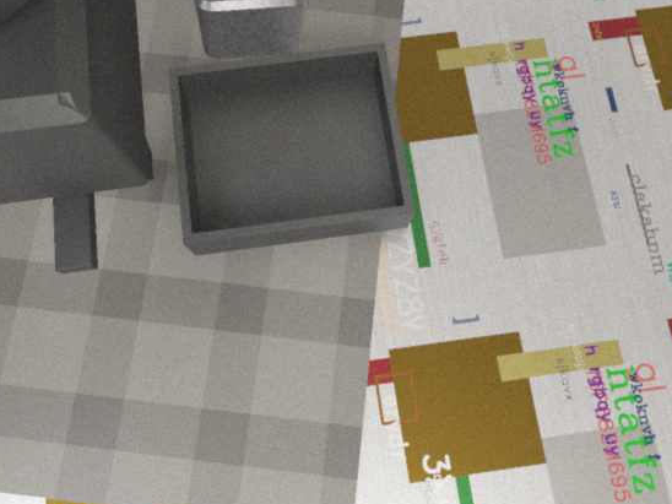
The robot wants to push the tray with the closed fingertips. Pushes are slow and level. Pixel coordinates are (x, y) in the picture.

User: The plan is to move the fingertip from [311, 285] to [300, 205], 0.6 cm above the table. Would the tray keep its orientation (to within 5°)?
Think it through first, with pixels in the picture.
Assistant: In the picture, it goes mostly up.
The center of mass is at [290, 152].
The push's line passes through the center of mass.
Pushing up, through the center of mass, slides it with almost no turn.
Answer: Yes.
